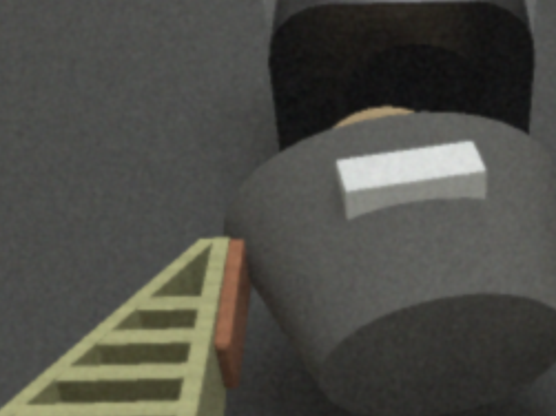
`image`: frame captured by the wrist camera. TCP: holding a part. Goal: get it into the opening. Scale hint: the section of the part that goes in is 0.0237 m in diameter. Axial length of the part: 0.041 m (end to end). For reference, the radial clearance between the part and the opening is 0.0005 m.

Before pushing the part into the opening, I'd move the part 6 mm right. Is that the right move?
No. Swing the part's tail end 11° left and 4° farther from the camera, pivoting on its tip. Then make that move, and push it straight in.
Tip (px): [379, 166]
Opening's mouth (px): [416, 112]
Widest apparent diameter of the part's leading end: 135 px
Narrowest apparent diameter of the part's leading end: 109 px
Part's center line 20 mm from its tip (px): [408, 250]
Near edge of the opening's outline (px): [415, 44]
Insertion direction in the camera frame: [-0.03, -0.70, 0.71]
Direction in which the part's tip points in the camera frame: [-0.22, -0.64, 0.74]
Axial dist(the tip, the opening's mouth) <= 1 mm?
No
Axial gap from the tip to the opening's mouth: 14 mm
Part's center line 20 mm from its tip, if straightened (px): [379, 260]
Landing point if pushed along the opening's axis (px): [379, 112]
